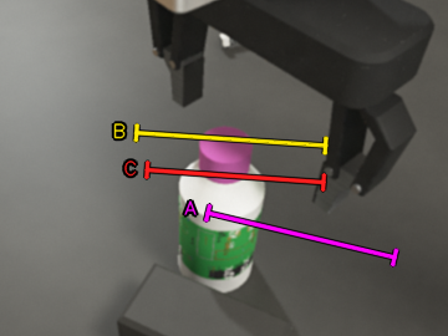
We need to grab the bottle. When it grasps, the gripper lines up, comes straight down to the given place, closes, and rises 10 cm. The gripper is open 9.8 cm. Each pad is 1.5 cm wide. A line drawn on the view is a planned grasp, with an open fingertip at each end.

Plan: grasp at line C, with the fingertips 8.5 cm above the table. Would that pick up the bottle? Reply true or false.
true
